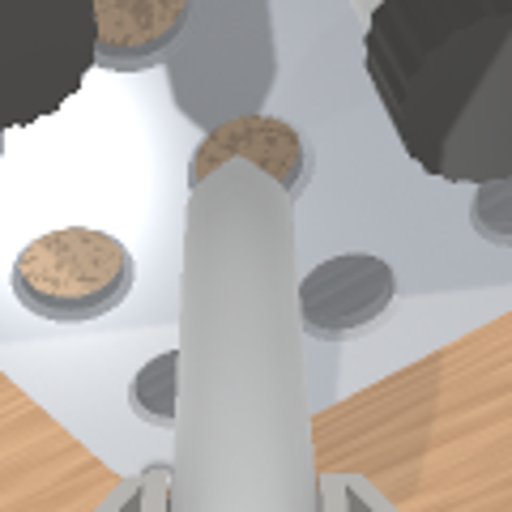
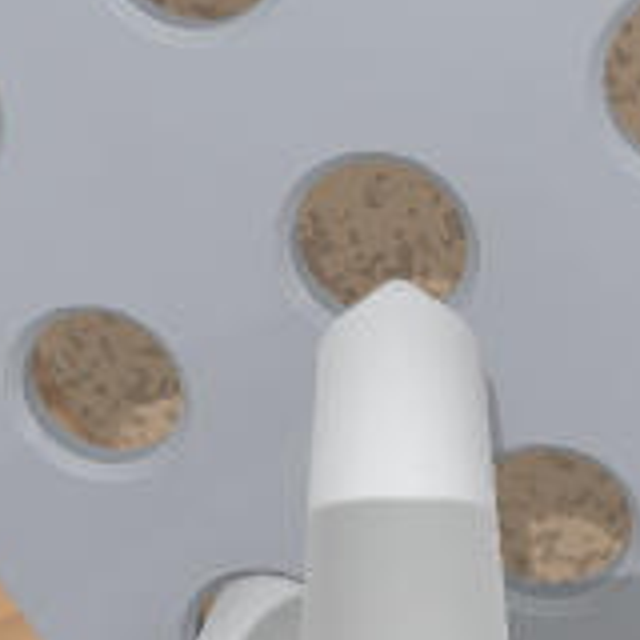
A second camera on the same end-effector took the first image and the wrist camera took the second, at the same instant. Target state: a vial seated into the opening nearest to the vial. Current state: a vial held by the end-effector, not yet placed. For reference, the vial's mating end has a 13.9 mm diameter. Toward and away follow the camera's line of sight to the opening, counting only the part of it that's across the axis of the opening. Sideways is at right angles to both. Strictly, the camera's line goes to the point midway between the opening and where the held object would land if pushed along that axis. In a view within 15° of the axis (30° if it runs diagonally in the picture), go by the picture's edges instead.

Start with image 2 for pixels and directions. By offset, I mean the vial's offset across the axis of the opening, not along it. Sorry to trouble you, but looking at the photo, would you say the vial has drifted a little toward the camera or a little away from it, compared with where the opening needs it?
away

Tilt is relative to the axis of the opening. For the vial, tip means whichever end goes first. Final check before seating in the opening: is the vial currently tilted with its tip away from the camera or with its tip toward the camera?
It is tilted with its tip 2° toward the camera.

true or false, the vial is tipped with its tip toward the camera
true

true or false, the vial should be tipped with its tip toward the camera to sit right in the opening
false

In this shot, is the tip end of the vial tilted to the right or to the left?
It's tilted to the left.

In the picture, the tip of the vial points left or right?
left

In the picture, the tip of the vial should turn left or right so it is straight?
right

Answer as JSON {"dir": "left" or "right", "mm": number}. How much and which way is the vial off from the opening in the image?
{"dir": "right", "mm": 3.4}

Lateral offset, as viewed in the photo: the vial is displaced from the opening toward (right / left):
Right

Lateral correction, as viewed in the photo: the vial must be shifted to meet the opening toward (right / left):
Left
